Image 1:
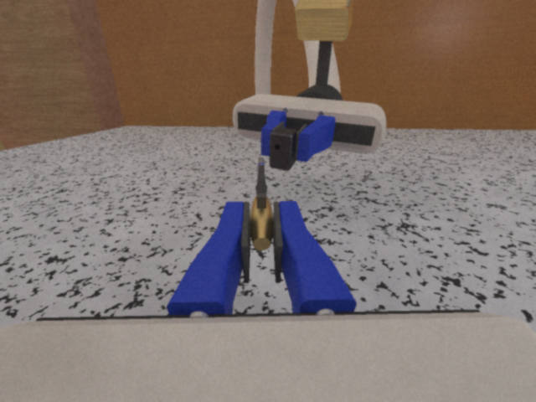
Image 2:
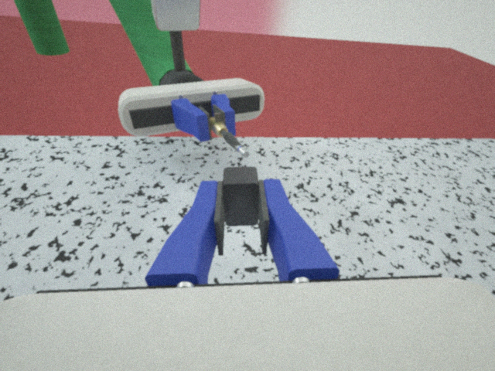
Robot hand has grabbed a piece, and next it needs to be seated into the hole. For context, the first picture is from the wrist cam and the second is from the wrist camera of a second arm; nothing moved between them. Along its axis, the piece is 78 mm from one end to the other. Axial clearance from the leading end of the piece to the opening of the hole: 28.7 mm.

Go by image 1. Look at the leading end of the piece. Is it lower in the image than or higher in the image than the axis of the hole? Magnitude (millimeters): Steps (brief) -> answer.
Leading end at (261, 160), hole at (276, 147)
Gap along the axis ≈ 28.7 mm
Pushed straight in, it lands at (274, 146)
Its miss has a component of 0.3 px toward the top of the picture
Scale that way ≈ 1.29 px/mm
Offset = 0.3 / 1.29 = 0.2 mm
So: Higher, 0.2 mm

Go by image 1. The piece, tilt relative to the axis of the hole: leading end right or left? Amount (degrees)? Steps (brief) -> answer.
Leading end at (261, 160)
50 mm back along its center line: (261, 205)
If it were straight, that would be at (225, 194)
The difference has a component of 32.8 px right
At about 1.82 px/mm, that's 32.8 / 1.82 = 18.0 mm
Its tail end leans asin(18.0 / 50) = 21° that way, so its leading end points left
So: Left, 21 degrees

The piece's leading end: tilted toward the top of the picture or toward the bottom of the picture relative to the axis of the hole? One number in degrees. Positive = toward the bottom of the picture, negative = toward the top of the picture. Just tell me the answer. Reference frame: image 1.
-6
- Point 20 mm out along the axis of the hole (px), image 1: (267, 156)
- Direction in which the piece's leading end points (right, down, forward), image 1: [-0.02, -0.59, 0.81]
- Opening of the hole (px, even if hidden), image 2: (245, 181)
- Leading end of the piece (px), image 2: (246, 154)
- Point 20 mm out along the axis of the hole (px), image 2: (244, 162)
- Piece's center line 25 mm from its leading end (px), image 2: (232, 141)
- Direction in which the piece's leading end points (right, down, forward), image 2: [0.40, 0.48, -0.78]
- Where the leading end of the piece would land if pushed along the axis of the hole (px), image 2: (248, 181)
